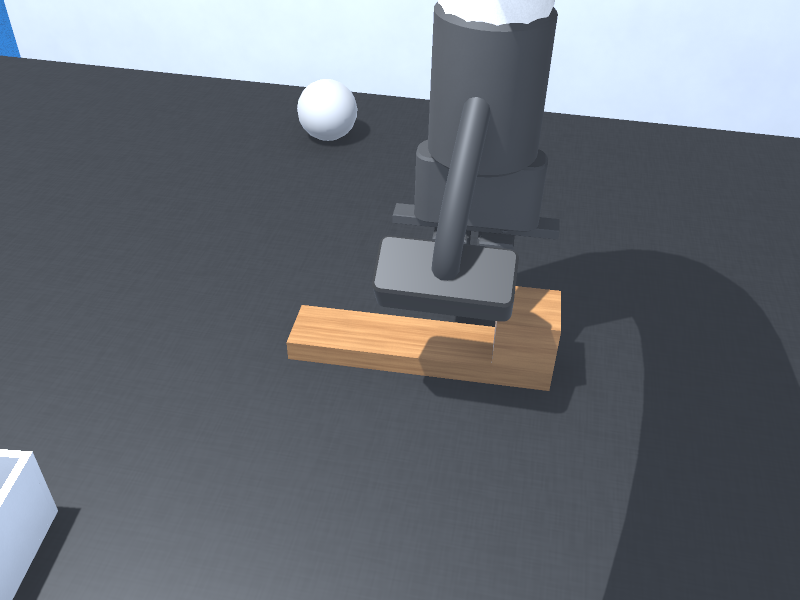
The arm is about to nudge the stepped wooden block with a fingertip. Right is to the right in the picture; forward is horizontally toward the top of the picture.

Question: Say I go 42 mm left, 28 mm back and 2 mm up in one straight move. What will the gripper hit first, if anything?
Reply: The stepped wooden block
